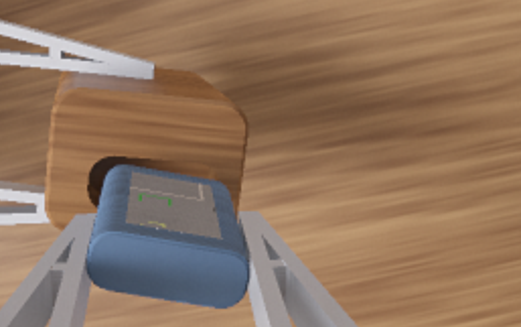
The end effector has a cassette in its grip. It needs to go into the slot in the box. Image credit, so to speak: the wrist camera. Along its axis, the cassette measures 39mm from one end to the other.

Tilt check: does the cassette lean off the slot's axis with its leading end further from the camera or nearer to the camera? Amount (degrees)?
0 deg

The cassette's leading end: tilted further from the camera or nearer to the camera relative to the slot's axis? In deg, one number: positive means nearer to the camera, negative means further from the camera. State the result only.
0

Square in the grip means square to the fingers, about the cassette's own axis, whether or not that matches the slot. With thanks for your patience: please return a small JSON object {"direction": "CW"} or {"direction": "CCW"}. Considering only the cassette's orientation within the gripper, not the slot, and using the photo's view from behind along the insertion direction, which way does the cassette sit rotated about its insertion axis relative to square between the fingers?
{"direction": "CW"}

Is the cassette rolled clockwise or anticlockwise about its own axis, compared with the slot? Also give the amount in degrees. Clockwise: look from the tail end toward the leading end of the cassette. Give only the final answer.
4 deg clockwise

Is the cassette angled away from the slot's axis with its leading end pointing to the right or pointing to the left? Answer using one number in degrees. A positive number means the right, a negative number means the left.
6

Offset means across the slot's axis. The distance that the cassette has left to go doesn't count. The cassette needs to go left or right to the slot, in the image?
Left

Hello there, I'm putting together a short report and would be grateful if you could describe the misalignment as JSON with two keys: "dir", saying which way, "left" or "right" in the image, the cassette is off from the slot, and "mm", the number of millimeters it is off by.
{"dir": "right", "mm": 1.9}
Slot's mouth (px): (154, 188)
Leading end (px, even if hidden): (166, 195)
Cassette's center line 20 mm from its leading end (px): (167, 229)
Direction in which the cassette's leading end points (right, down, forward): [-0.05, -0.27, 0.96]
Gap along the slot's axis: 7.5 mm
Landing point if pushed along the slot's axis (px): (163, 186)
